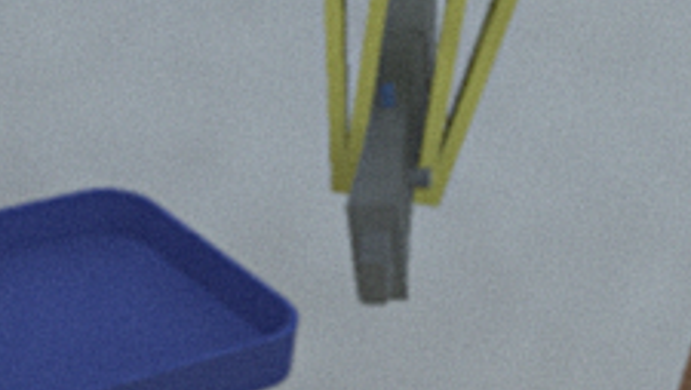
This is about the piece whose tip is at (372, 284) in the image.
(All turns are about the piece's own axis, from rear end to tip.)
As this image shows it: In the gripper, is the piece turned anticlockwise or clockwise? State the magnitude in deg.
Anticlockwise, 14°
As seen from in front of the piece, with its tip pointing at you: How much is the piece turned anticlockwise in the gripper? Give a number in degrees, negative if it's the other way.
14
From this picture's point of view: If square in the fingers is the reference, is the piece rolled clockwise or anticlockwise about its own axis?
Anticlockwise
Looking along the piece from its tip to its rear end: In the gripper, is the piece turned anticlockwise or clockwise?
Anticlockwise
